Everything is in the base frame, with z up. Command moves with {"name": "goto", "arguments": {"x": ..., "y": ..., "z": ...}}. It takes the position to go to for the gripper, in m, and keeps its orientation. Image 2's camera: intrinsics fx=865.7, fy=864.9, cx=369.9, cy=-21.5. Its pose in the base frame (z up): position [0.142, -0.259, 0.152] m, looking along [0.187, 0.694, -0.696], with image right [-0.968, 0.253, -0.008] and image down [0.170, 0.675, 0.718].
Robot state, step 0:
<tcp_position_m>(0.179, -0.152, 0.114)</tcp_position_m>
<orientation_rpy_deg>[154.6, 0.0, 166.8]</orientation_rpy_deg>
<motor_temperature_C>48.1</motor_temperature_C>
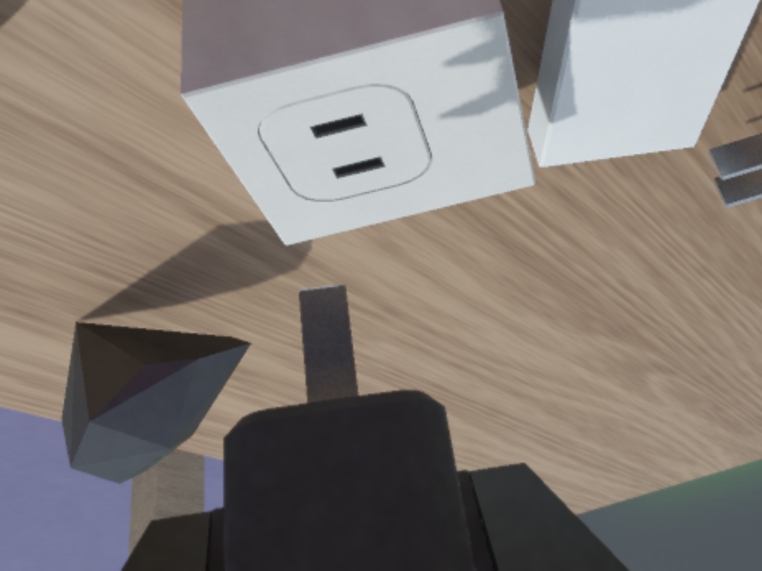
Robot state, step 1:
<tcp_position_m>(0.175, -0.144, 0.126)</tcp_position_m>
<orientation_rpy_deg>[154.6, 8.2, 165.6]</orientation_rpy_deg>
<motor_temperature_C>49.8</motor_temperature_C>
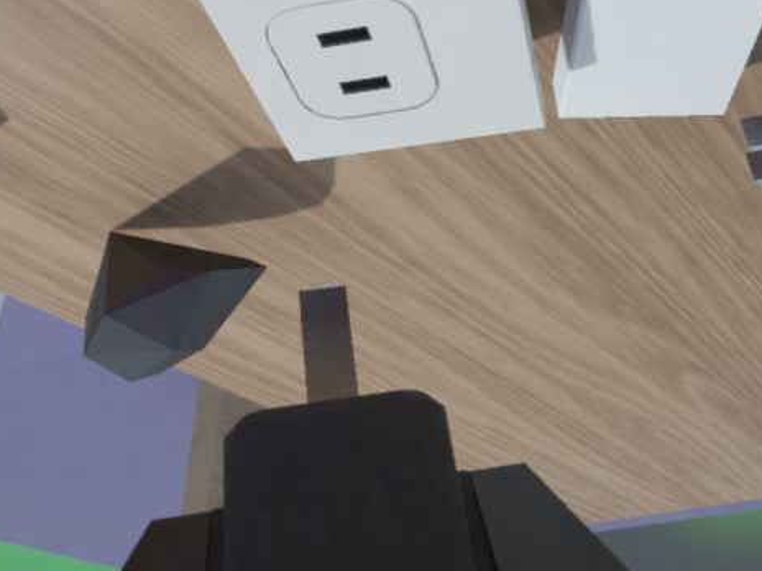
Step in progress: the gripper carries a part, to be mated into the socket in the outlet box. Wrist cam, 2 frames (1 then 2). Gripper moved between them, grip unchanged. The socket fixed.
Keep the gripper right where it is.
{"name": "goto", "arguments": {"x": 0.175, "y": -0.144, "z": 0.126}}
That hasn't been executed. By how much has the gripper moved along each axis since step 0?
(-0.004, 0.008, 0.012)
